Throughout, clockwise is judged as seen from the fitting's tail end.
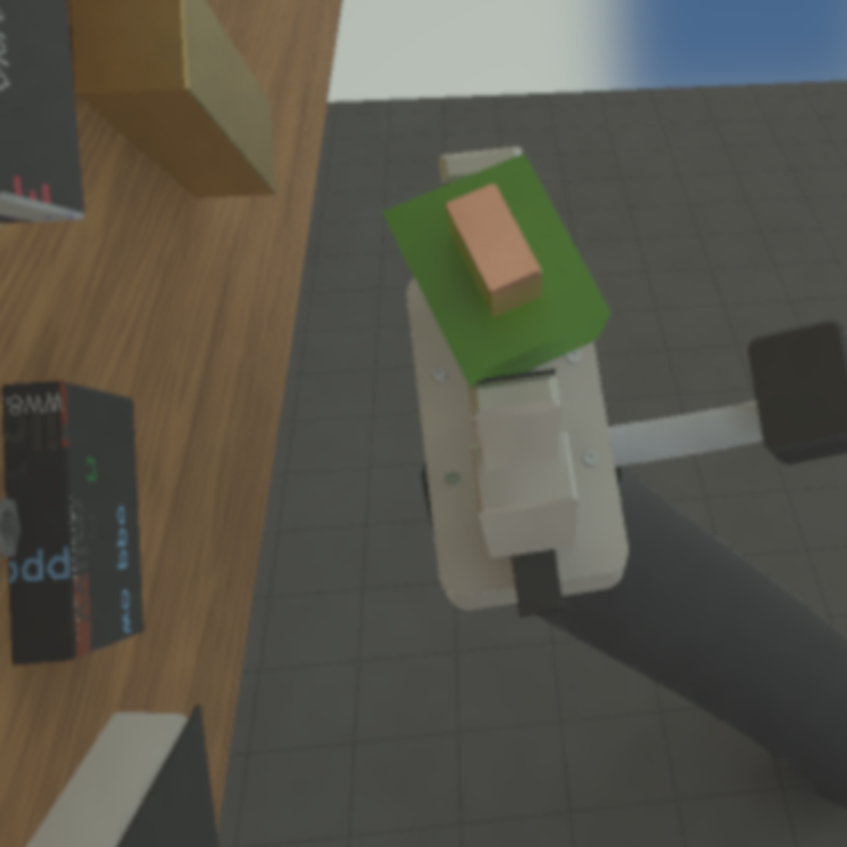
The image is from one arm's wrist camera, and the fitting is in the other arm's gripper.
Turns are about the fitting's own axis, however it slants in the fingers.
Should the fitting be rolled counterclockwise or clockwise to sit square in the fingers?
counterclockwise

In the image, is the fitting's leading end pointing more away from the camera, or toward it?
toward

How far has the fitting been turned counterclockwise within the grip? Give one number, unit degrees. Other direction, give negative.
-18
